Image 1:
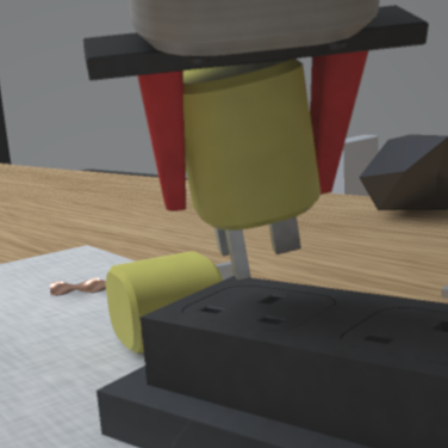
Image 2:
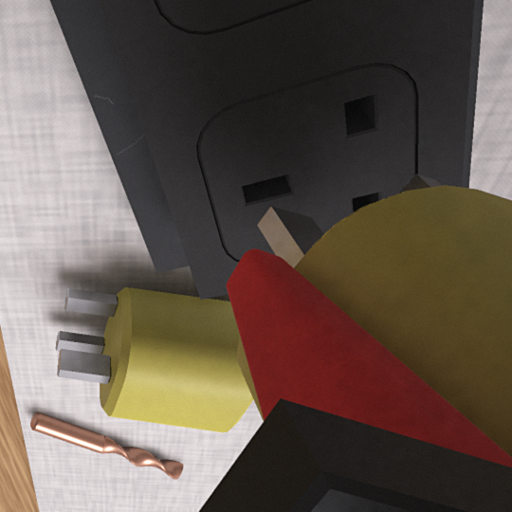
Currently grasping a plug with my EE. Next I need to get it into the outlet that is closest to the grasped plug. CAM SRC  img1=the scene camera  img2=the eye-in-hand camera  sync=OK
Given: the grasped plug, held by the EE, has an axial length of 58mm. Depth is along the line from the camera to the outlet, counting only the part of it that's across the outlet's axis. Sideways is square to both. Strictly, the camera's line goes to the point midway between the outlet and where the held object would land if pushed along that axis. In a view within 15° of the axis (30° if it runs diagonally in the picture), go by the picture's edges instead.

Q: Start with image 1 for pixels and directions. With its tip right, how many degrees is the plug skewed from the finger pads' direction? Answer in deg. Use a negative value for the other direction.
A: 8
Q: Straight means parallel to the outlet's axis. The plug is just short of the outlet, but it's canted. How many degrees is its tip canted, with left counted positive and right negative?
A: -6°
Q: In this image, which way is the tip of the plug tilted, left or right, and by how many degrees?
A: Right, 6 degrees
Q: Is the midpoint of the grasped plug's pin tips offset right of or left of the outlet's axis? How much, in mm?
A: Right, 2.7 mm
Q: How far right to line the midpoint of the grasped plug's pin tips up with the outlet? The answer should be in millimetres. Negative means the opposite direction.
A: -2.7
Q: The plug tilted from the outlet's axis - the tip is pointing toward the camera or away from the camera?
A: Away
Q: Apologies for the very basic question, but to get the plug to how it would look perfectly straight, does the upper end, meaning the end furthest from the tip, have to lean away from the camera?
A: Yes
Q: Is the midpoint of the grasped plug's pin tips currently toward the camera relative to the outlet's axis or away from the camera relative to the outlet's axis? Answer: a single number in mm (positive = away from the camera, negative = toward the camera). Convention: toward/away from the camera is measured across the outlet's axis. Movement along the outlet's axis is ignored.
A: 0.5
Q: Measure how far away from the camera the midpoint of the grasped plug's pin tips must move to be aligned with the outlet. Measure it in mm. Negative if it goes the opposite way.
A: -0.5
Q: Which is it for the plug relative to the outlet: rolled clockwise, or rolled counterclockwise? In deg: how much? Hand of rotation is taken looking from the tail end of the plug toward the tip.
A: Clockwise, 43 deg
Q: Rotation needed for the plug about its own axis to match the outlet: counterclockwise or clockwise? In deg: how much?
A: Counterclockwise, 43 deg
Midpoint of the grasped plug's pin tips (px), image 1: [263, 256]
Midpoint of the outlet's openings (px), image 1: [257, 305]
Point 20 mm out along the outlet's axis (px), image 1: [254, 244]
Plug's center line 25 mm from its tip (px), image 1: [250, 179]
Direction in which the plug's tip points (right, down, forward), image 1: [0.23, 0.90, 0.37]
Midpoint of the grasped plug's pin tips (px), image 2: [319, 229]
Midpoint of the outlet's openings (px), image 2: [308, 179]
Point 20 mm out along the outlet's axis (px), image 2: [341, 251]
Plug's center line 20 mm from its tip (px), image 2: [385, 316]
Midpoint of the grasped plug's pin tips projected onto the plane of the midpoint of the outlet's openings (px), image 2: [296, 174]
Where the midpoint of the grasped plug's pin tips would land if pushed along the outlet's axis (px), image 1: [266, 304]
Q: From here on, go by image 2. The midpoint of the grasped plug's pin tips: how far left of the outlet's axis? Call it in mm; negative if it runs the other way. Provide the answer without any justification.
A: 1.5
